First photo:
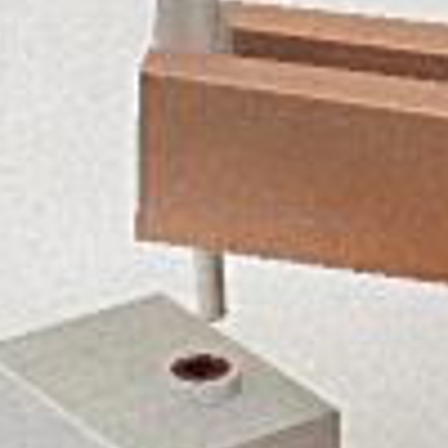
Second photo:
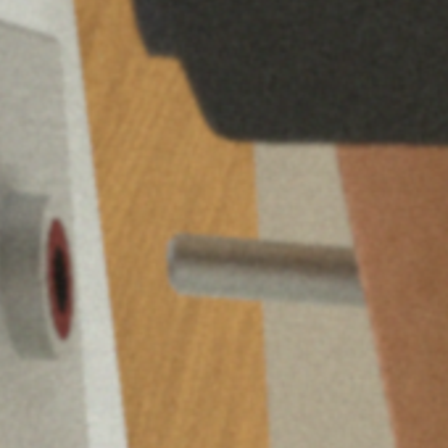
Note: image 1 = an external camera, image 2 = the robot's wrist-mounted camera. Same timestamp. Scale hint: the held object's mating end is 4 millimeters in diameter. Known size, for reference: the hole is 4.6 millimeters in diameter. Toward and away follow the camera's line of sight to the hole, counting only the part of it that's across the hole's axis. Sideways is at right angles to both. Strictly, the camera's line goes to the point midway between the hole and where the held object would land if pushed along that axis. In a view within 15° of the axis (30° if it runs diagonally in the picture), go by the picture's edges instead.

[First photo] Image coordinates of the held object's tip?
[212, 317]
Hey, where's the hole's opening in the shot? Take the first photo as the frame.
[201, 368]
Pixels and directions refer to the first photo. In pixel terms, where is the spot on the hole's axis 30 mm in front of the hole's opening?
[186, 156]
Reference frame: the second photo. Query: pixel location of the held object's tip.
[169, 263]
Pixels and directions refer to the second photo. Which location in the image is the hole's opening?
[60, 280]
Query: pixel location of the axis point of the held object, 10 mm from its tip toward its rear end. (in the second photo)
[315, 274]
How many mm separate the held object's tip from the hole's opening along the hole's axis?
7.8 mm
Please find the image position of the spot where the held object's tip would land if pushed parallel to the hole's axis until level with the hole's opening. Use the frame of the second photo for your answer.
[53, 254]
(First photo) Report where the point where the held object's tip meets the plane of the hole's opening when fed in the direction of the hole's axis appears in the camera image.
[216, 370]
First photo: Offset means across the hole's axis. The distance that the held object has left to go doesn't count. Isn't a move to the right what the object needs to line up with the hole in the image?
No
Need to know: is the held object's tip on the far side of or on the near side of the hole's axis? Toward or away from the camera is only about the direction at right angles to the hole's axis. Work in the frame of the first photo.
Near side
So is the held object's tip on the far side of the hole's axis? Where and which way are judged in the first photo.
No
